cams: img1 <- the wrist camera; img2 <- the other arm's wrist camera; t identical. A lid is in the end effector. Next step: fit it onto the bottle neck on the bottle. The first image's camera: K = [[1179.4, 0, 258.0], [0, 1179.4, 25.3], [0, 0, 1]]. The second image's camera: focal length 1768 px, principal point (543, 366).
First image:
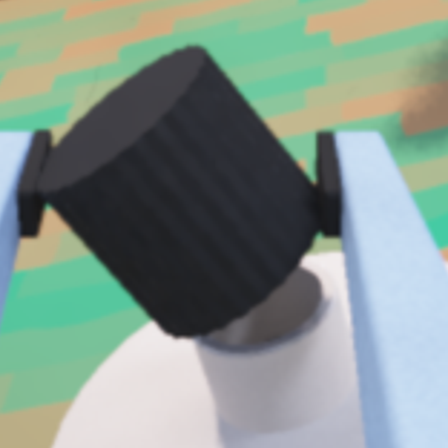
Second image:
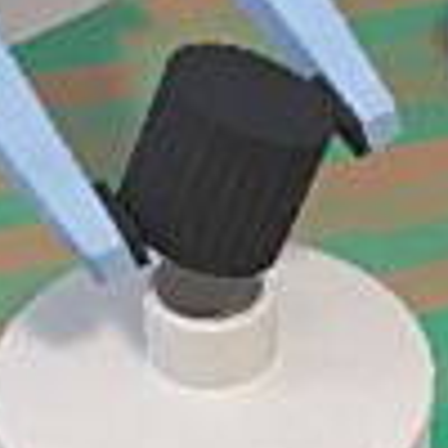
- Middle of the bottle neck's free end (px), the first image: (261, 302)
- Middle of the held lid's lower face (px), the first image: (241, 260)
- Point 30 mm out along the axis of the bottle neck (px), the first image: (193, 89)
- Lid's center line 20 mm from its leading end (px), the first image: (135, 134)
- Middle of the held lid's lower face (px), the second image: (199, 225)
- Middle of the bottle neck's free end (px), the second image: (209, 285)
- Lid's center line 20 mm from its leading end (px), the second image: (246, 109)
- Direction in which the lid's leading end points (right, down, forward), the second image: [-0.43, 0.75, 0.50]
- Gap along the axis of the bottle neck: 9 mm
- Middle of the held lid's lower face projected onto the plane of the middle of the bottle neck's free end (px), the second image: (201, 272)
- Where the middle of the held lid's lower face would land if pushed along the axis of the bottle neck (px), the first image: (261, 319)
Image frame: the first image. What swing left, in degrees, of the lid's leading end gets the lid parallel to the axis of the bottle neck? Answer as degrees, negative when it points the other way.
21
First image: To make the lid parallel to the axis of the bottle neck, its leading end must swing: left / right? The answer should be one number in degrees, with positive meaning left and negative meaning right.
21
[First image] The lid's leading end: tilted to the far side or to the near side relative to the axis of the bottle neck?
Near side
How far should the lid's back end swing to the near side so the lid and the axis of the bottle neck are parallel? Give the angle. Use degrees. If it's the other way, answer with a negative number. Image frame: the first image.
7
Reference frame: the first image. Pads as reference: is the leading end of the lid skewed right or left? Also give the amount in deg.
Right, 37 degrees
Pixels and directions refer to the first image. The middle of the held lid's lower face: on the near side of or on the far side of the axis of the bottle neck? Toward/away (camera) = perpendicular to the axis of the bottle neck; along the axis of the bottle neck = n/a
Near side
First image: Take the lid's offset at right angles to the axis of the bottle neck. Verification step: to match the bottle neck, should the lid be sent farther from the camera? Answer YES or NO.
YES
